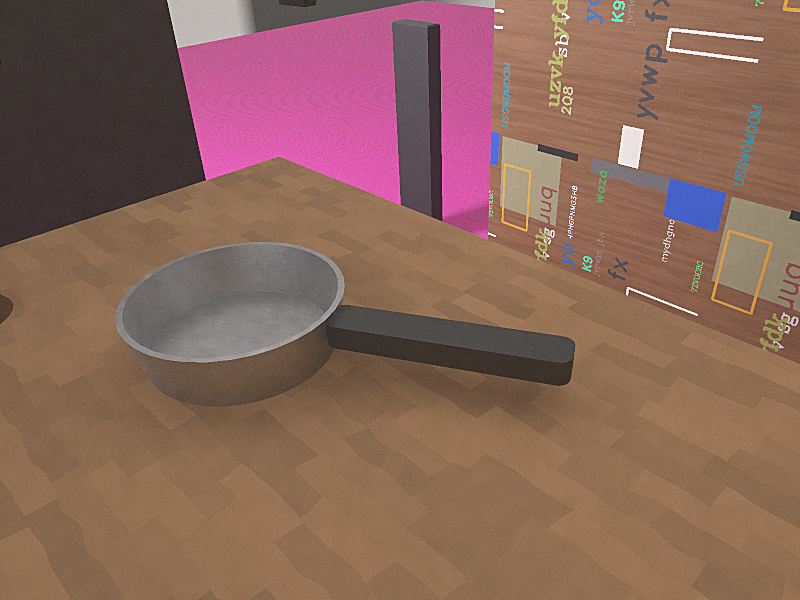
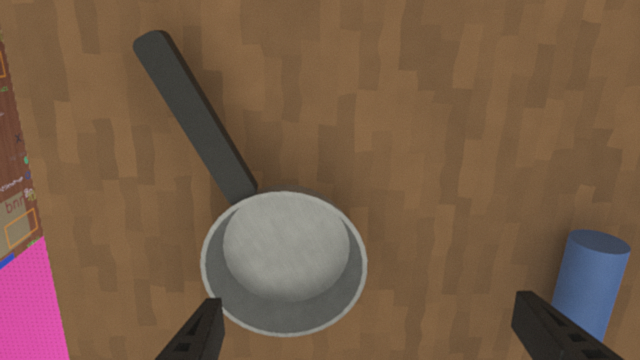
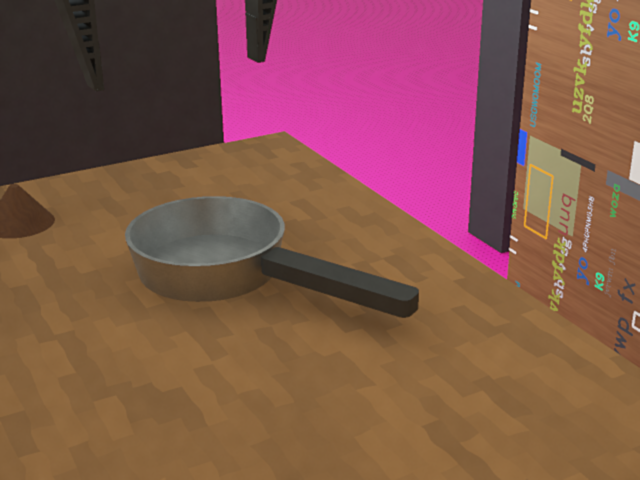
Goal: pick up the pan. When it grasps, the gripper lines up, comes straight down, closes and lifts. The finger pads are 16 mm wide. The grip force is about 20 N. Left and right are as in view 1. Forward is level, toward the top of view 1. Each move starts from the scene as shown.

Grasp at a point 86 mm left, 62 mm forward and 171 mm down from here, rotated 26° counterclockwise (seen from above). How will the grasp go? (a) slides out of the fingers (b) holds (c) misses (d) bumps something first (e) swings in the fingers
d

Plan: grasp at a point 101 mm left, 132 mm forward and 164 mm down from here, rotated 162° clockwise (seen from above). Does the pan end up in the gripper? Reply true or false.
false

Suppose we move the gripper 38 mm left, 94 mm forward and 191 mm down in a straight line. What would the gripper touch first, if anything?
The pan

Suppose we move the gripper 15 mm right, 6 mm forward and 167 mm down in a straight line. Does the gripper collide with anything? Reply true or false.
true
